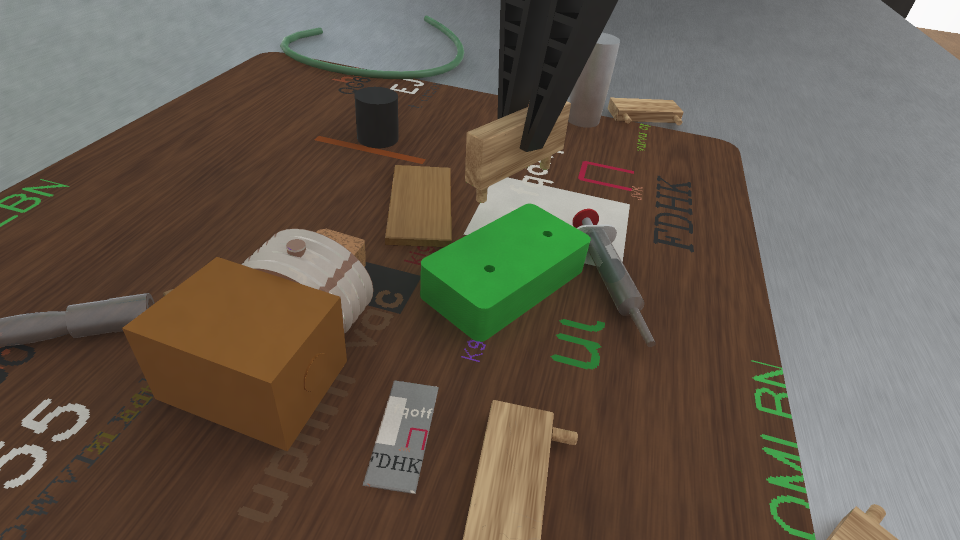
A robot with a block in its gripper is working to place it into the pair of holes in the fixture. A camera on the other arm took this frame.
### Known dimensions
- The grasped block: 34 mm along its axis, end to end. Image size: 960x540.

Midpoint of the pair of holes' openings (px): [520, 250]
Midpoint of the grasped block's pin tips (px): [514, 183]
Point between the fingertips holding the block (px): [519, 142]
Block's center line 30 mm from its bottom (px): [520, 125]
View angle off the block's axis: 57 deg
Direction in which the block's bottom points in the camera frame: [-0.05, 0.74, 0.67]
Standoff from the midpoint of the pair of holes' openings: 30.0 mm
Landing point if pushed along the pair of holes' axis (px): [506, 234]

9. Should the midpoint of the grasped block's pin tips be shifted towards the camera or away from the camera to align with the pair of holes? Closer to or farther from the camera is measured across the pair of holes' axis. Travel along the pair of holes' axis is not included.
Towards

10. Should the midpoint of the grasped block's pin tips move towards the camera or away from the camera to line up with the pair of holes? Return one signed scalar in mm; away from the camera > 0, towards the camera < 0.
-11.4

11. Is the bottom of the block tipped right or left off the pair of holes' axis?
Right

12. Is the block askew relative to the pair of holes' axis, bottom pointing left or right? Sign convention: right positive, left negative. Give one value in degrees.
2

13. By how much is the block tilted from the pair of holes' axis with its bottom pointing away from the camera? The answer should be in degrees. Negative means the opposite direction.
2

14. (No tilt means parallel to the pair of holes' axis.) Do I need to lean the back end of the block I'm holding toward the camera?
No.
